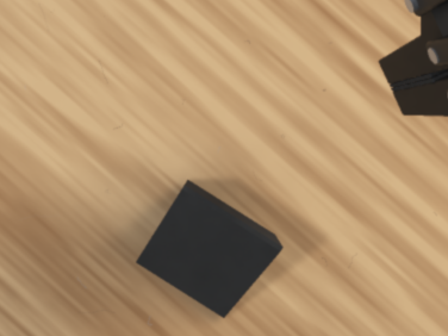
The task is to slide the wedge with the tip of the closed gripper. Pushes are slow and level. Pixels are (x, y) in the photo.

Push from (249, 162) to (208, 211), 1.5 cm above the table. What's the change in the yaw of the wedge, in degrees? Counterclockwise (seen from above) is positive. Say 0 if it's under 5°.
11
